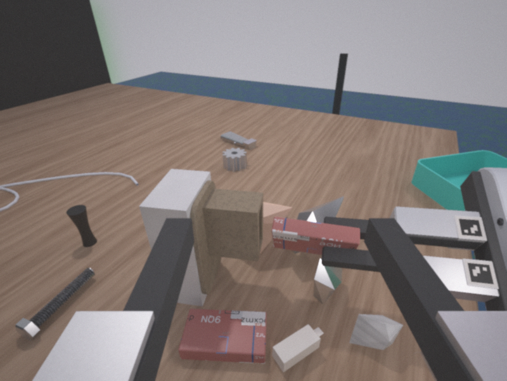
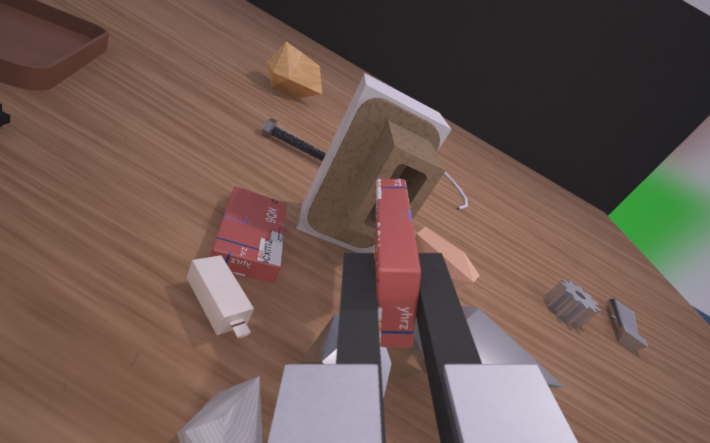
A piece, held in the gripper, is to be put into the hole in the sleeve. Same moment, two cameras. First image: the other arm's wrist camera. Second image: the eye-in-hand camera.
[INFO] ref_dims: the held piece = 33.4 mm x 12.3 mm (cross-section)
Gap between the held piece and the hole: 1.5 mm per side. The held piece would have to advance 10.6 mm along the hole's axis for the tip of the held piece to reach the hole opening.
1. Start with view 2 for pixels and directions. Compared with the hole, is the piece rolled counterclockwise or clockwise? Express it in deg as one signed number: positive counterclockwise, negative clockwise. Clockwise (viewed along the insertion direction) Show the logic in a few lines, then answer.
Across its tip, its midline runs from [377, 212] to [401, 212]
Matched to the hole, that would run from [378, 207] to [399, 217]
So it's rolled about 27° counterclockwise
Final answer: 27
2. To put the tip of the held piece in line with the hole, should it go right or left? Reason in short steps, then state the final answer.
Tip at [389, 212], hole at [394, 200]
Gap along the axis ≈ 10.6 mm
Pushed straight in, it lands at [387, 200]
Its miss has a component of 6.9 px left
Scale that way ≈ 2.12 px/mm
Offset = 6.9 / 2.12 = 3.3 mm
Final answer: right
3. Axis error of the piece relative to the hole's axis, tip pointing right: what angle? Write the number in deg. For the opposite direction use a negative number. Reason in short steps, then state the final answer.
Tip at [389, 212]
50 mm back along its center line: [394, 289]
If it were straight, that would be at [402, 290]
The difference has a component of 7.2 px left
At about 3.05 px/mm, that's 7.2 / 3.05 = 2.4 mm
Its tail end leans asin(2.4 / 50) = 3° that way, so its tip points right
Final answer: 3
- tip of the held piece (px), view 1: [273, 232]
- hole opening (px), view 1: [260, 227]
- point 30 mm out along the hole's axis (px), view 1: [299, 231]
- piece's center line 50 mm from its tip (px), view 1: [340, 242]
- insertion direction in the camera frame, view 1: [-0.98, -0.08, 0.16]
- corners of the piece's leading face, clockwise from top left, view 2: [378, 179], [403, 180], [399, 241], [376, 241]
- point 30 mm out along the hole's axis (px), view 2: [401, 237]
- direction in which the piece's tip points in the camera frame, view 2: [0.03, -0.52, 0.85]
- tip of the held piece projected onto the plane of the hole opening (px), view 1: [260, 231]
